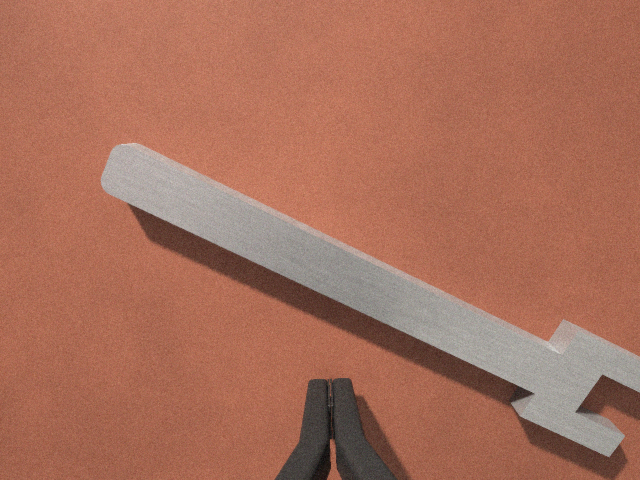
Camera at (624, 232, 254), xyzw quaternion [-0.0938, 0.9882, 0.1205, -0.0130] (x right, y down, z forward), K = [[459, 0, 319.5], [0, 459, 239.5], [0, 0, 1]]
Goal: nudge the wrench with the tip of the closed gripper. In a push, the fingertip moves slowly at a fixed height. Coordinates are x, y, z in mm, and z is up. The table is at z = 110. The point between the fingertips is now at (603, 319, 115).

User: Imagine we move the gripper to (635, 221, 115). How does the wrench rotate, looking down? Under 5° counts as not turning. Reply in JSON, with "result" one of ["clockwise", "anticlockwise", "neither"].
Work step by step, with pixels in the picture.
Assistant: The push goes from (330, 394) to (286, 77).
In the picture, it goes mostly up.
The center of mass is at (413, 306).
The push's line passes left of the center of mass.
Pushing up, left of the center of mass, turns it clockwise.
Answer: {"result": "clockwise"}
